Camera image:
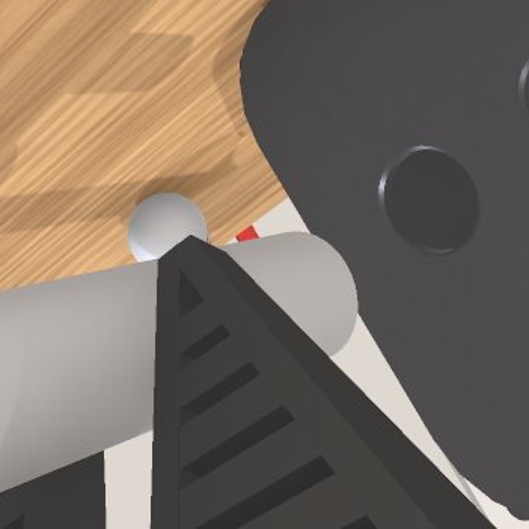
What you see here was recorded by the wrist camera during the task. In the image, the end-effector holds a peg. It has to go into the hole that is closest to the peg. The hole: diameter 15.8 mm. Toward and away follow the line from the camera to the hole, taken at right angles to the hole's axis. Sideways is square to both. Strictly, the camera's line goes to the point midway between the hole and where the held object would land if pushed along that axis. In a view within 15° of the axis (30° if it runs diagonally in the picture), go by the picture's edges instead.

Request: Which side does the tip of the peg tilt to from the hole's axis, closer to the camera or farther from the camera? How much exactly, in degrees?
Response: farther, 2 degrees
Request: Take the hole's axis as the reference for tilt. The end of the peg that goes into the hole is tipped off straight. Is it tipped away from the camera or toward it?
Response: away
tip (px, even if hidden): (304, 294)
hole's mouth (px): (428, 201)
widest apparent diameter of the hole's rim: 106 px
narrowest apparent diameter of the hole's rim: 91 px
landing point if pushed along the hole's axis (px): (438, 242)
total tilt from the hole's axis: 3 degrees
